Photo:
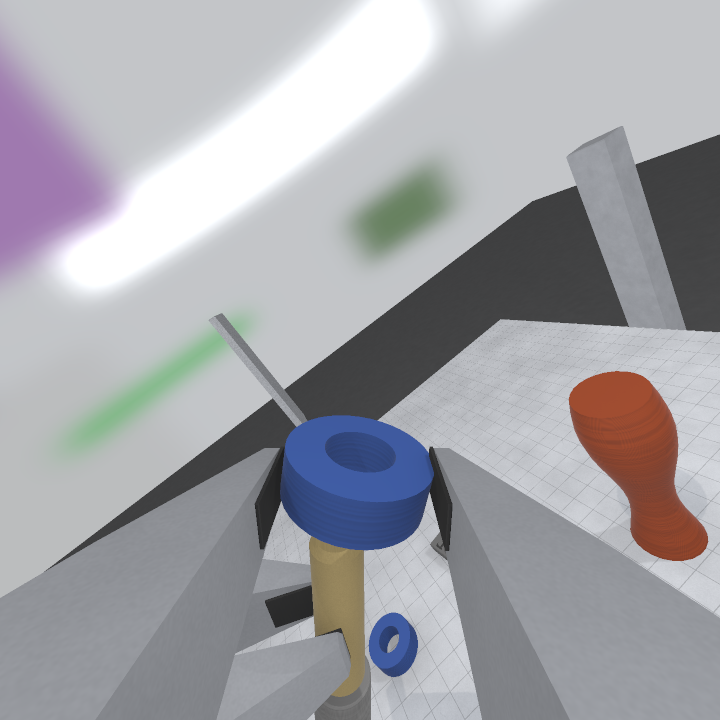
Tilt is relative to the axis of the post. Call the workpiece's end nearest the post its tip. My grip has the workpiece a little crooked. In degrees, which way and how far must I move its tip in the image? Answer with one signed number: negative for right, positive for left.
-10°
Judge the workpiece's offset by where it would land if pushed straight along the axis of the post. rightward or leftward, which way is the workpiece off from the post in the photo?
rightward
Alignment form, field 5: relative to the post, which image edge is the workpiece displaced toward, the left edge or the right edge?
Right edge
